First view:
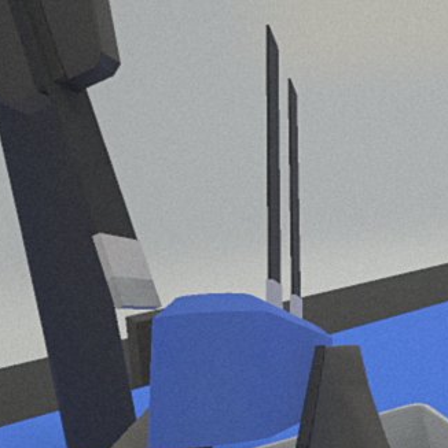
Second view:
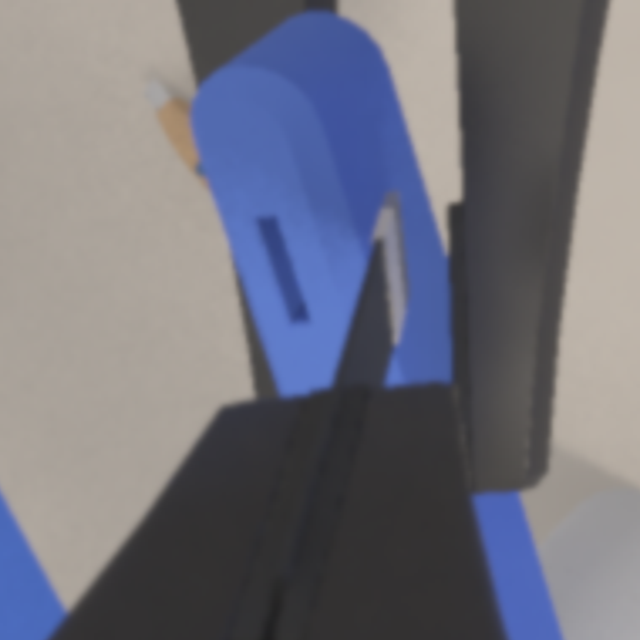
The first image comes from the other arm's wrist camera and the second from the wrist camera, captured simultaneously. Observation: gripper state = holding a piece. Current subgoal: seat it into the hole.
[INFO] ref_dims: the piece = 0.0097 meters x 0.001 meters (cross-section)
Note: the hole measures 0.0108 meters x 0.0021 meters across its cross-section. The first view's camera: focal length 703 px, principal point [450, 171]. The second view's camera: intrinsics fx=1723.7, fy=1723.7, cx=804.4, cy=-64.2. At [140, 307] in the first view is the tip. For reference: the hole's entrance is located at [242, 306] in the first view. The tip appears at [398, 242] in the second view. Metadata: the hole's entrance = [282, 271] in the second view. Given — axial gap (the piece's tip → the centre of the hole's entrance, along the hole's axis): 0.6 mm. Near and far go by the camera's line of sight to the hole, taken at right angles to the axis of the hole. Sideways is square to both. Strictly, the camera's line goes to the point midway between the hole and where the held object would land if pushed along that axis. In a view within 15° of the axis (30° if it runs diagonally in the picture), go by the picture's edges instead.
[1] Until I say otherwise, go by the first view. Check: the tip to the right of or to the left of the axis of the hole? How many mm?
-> Left, 12.8 mm
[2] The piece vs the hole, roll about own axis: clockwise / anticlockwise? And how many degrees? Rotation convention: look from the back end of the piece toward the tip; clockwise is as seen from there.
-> Clockwise, 10°
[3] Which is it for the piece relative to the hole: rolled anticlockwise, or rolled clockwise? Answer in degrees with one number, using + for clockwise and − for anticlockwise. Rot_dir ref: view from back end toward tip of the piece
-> 10
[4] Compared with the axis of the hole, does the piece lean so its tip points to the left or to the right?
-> Right
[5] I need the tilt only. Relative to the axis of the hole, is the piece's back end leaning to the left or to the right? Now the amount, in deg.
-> Left, 19°
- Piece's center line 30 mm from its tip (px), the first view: [74, 109]
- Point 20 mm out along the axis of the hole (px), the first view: [242, 165]
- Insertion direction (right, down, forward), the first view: [0.08, 0.96, -0.27]
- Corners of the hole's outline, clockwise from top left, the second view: [254, 219], [274, 217], [309, 322], [289, 324]
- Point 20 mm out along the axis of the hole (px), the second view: [158, 394]
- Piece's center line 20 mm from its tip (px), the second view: [369, 349]
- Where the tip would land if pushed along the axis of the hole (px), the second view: [401, 239]
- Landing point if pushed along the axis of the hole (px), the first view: [140, 312]
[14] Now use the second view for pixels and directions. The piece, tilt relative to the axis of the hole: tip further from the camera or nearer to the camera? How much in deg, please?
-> Further, 17°
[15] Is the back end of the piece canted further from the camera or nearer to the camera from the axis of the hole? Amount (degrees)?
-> Nearer, 17°
